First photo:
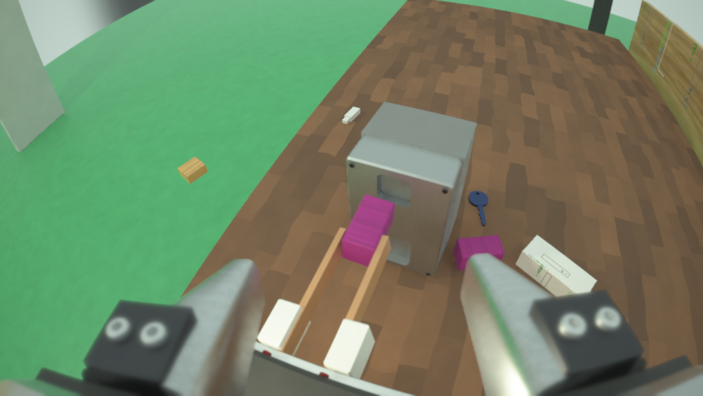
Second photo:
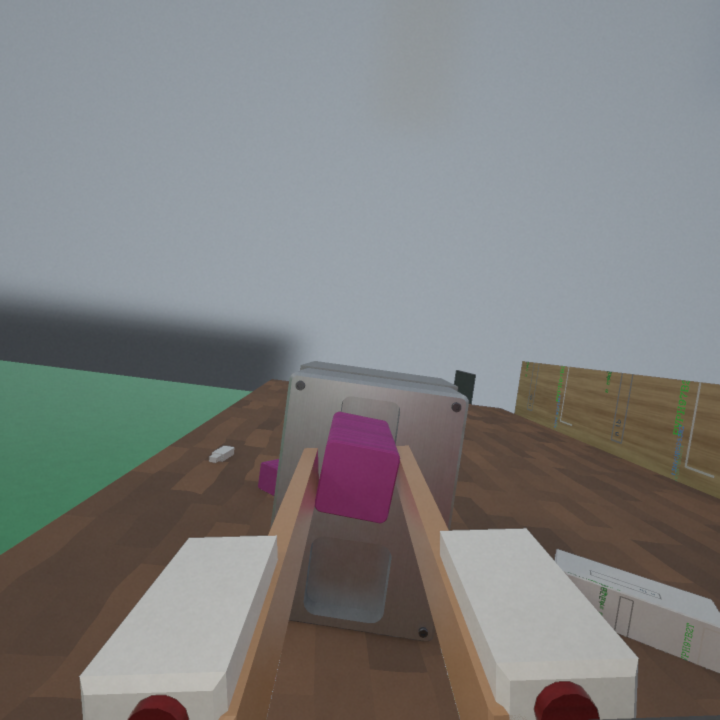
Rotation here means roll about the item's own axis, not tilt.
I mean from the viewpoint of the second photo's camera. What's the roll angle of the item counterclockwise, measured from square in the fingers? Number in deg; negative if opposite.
-13
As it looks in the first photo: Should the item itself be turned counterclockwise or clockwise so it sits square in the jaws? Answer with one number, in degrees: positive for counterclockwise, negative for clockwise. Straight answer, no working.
+13
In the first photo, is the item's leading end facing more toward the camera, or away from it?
Away
